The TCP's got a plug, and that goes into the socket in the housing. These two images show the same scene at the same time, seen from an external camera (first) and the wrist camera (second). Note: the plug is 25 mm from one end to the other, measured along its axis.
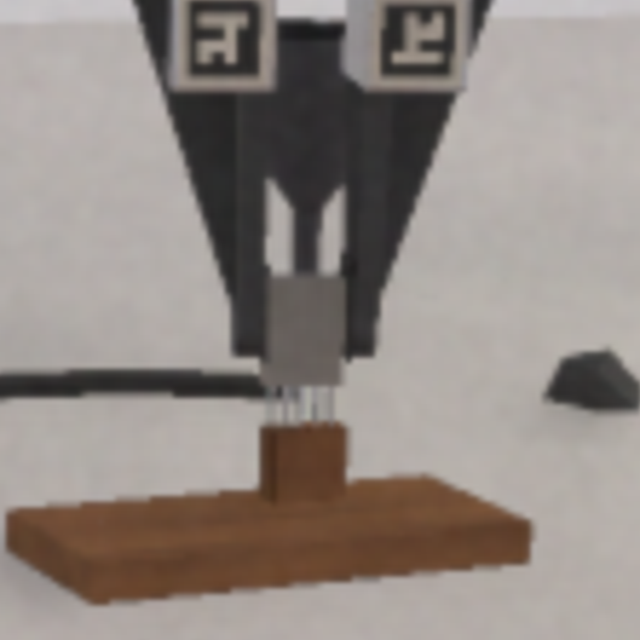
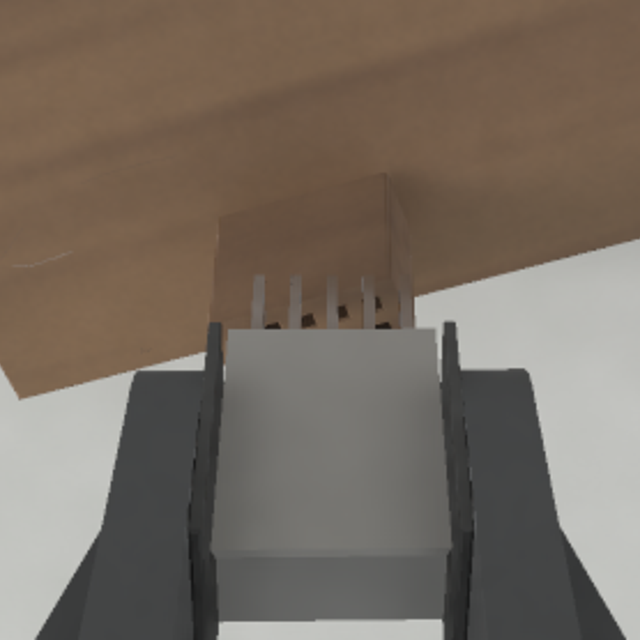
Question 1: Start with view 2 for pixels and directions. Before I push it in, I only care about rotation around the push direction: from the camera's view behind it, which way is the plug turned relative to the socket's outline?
Clockwise
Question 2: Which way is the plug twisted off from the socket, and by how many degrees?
Clockwise, 19°
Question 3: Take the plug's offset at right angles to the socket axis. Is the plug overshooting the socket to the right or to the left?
right
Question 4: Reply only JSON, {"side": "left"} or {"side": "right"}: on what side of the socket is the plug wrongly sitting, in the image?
{"side": "right"}
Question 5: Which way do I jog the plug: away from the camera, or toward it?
away
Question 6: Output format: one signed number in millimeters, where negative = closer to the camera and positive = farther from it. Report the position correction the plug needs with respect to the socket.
5.4
